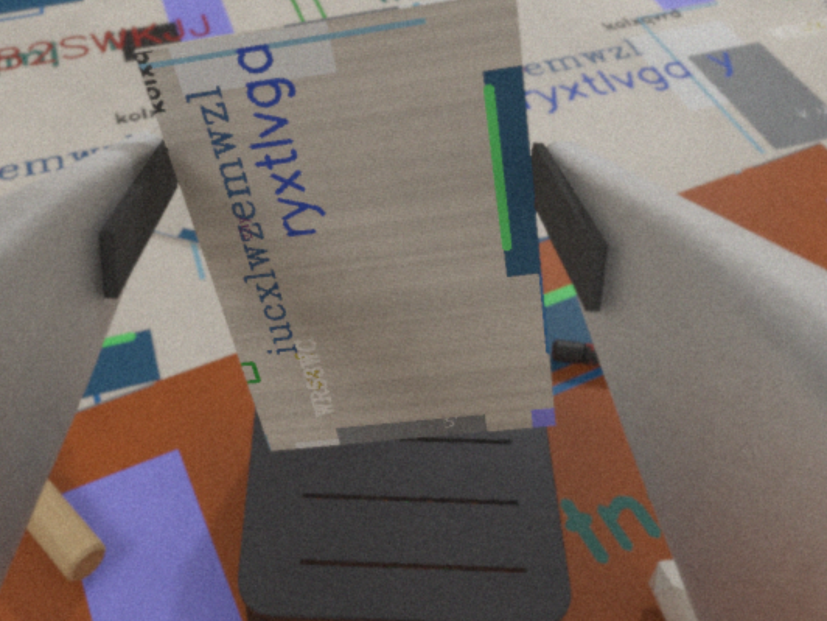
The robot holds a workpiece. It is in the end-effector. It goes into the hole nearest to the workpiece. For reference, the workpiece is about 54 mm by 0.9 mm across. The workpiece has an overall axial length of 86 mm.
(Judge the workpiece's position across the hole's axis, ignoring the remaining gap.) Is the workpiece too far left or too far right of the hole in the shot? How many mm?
Left, 4 mm
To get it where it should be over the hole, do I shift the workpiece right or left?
right
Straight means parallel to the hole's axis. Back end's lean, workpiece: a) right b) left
b
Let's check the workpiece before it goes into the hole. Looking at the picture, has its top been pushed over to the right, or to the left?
Left
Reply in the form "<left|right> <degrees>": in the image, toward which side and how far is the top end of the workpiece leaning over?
left 13
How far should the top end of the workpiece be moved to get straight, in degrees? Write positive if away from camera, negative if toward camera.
-9°
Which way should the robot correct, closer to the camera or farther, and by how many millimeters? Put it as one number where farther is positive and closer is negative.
+4 mm
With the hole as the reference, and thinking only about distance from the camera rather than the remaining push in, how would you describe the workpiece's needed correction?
Further from the camera
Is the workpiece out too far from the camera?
No
